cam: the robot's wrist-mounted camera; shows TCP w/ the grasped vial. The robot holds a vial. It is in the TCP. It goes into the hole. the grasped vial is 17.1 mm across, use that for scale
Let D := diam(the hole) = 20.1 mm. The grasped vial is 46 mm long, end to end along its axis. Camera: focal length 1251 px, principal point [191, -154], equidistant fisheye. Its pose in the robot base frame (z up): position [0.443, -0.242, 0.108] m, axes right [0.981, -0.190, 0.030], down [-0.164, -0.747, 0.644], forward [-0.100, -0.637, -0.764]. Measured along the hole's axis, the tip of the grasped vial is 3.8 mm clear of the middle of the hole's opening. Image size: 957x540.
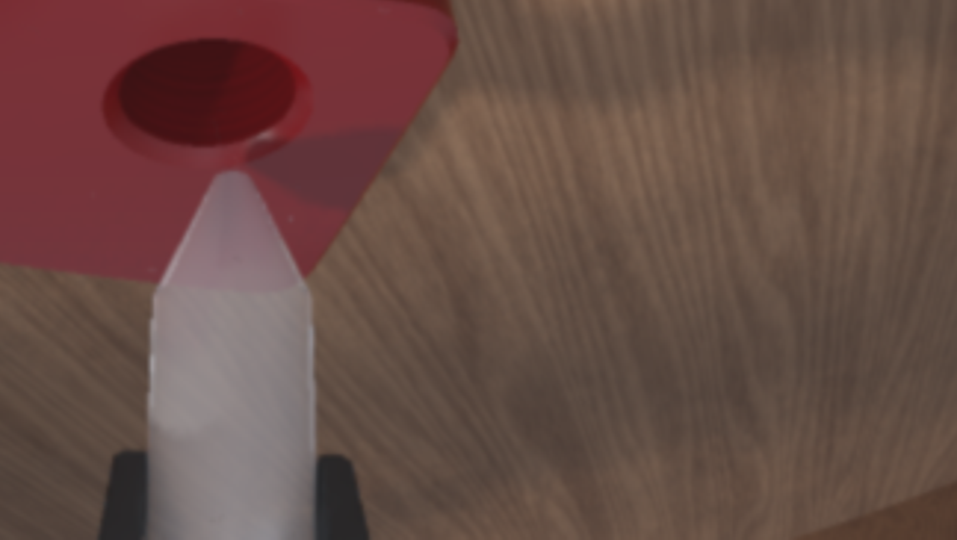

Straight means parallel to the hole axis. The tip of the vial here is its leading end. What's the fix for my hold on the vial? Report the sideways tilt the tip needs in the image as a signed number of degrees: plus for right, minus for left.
-3.2°

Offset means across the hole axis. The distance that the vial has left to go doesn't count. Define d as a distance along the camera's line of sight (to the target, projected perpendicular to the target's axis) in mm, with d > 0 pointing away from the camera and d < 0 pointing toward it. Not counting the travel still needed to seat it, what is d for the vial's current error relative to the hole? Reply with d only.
9
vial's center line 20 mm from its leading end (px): [232, 340]

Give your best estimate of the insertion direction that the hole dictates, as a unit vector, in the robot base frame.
[0.00, 0.00, -1.00]
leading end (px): [232, 180]

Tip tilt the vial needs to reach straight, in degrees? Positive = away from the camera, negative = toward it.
+5.5°

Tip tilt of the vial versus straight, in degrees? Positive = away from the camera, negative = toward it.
-5.5°
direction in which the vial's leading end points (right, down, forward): [0.02, -0.72, 0.70]

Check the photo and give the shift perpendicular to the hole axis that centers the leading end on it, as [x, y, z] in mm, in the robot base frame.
[-1.0, 9.4, 0.0]
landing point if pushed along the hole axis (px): [231, 154]
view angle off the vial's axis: 61.1 degrees

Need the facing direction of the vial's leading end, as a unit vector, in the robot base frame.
[0.07, 0.09, -0.99]

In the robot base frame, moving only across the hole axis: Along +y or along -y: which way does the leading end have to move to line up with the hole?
+y
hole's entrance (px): [208, 107]
